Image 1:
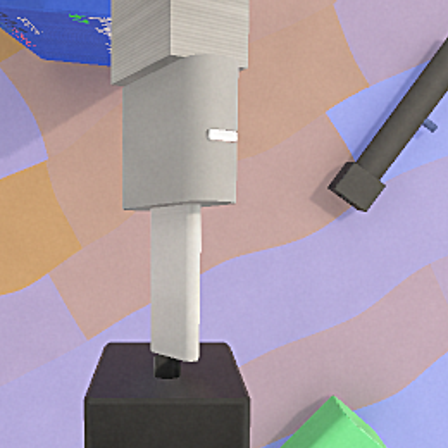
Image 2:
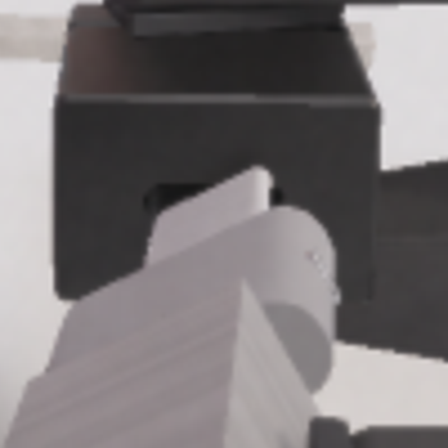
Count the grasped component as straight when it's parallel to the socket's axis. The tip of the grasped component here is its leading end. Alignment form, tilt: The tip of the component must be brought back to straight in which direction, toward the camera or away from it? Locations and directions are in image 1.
The tip must be brought back 6° away from the camera.
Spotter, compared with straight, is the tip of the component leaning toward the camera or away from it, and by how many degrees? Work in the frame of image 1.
Toward the camera, 6°
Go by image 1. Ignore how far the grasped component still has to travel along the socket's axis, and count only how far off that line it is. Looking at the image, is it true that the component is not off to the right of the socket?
No
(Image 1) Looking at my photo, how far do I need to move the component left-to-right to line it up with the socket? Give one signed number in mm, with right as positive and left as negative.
-0.6 mm
